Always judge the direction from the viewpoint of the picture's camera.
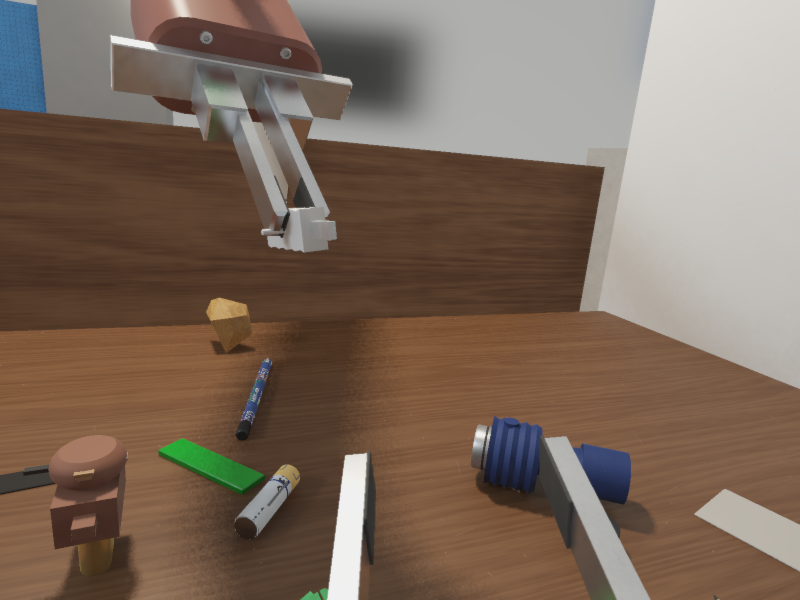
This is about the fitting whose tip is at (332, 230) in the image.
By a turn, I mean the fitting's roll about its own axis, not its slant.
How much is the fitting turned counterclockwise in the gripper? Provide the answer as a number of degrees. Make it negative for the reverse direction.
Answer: 6
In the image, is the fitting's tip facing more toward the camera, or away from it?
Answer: Toward
